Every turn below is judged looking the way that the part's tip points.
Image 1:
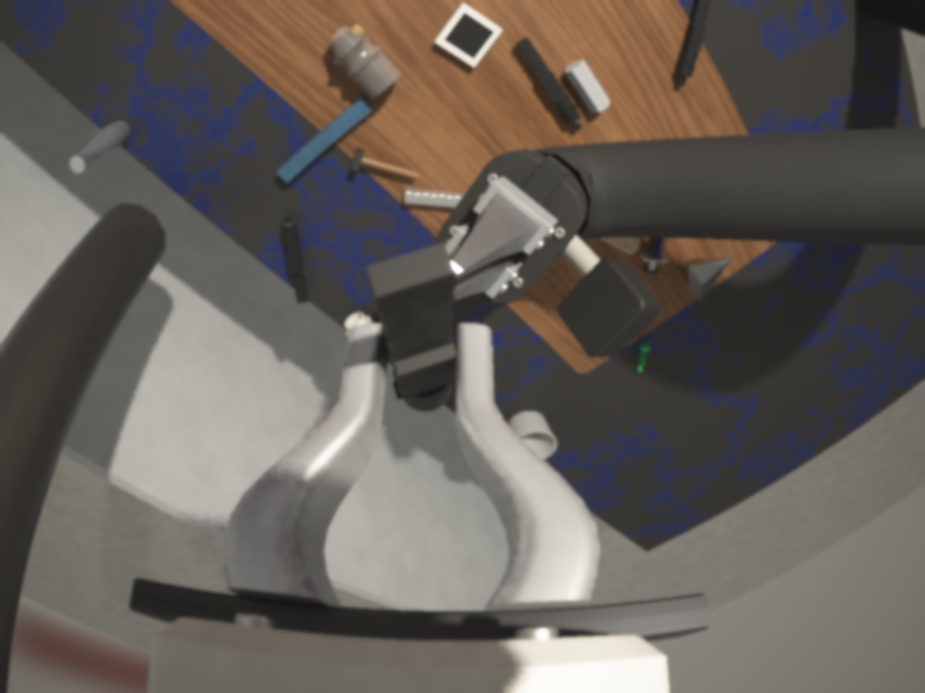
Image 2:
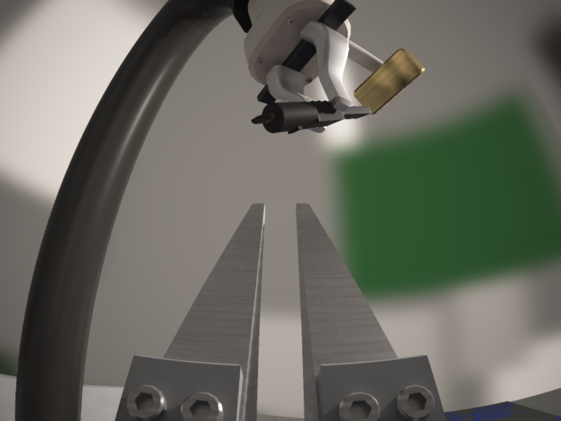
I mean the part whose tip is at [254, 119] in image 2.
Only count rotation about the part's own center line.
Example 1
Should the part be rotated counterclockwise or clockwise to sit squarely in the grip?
clockwise
